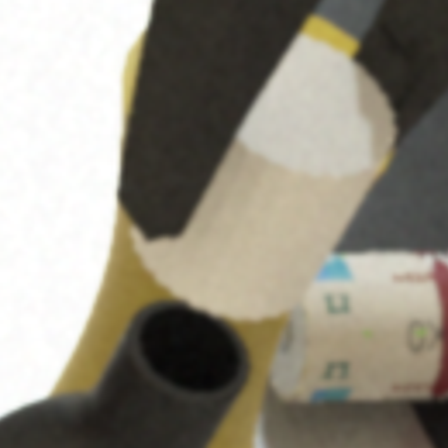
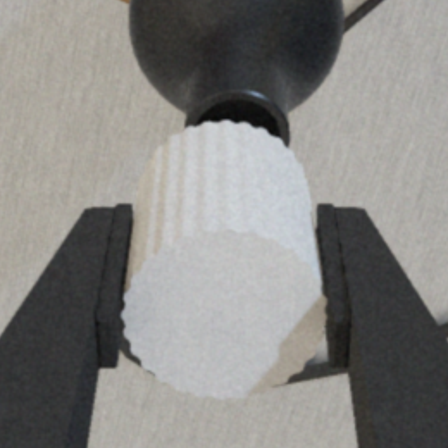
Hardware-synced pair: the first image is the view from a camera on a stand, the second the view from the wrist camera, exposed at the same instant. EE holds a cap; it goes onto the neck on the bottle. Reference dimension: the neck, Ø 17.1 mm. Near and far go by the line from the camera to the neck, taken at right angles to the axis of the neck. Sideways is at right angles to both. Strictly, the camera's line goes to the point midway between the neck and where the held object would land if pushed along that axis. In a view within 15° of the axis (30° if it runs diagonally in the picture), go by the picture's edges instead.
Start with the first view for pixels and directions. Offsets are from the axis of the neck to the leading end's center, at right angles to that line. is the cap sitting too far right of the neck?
no

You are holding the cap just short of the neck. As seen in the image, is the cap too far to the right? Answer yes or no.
No

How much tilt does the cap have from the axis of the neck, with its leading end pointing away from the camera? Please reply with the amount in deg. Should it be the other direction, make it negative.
-2

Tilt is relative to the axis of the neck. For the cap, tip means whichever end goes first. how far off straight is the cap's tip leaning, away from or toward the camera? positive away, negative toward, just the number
-2°

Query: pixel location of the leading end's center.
[221, 245]

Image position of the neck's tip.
[189, 349]

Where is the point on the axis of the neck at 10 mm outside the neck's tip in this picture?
[215, 303]

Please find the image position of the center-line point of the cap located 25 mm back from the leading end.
[294, 107]

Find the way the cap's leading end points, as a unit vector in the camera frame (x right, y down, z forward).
[-0.22, 0.68, 0.70]

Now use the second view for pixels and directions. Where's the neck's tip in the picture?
[236, 138]

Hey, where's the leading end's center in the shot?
[223, 197]

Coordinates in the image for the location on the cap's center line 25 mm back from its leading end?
[224, 310]

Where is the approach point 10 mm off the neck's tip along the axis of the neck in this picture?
[237, 171]

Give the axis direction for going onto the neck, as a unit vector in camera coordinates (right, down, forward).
[0.00, -0.38, 0.92]

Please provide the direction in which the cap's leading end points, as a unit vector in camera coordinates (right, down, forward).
[-0.02, -0.35, 0.94]

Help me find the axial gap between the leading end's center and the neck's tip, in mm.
20.2 mm

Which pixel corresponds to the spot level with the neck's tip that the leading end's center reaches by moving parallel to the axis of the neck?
[224, 125]

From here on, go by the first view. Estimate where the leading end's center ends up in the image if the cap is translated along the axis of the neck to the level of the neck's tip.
[168, 340]

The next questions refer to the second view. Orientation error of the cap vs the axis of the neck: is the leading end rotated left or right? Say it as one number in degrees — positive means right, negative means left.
-1
